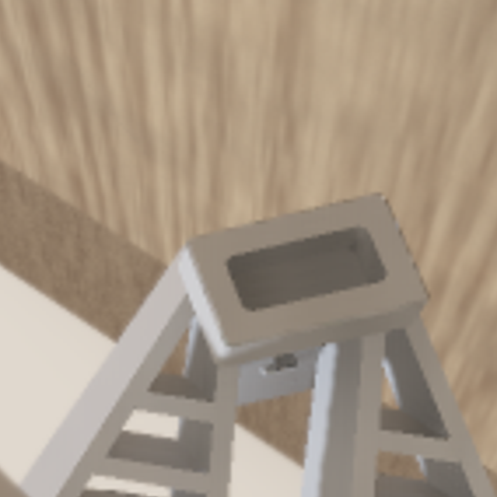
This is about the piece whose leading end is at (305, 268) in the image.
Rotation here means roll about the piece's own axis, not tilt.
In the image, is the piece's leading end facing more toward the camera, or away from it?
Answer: Toward

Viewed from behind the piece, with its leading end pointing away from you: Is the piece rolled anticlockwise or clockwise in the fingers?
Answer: Clockwise

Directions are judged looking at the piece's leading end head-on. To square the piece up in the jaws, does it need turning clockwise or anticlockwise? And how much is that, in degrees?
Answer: 22° clockwise
